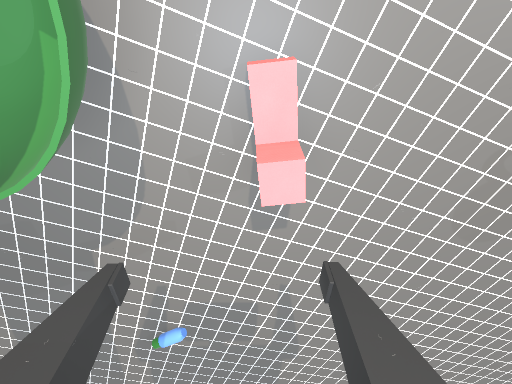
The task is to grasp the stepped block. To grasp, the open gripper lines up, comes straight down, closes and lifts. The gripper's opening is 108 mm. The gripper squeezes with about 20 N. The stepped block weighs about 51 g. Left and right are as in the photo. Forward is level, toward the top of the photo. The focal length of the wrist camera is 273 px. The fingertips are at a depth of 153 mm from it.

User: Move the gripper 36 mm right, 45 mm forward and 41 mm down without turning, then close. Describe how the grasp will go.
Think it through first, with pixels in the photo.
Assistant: Open fingertips: [194, 165] and [374, 166]
Their height above the table: 43 mm
Way in: clear.
Between the pads: nothing. They close 2 mm short of it.
Answer: The fingers miss it, and close on air.

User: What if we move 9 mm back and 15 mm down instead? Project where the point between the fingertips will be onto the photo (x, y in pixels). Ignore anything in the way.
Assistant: [227, 263]

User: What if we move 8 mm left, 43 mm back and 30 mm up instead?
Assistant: [211, 367]

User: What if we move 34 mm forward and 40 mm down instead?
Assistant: [226, 183]

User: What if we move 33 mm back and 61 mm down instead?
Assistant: [232, 239]

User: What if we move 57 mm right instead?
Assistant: [325, 270]

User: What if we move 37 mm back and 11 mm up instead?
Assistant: [228, 327]

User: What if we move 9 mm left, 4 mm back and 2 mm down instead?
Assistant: [210, 274]
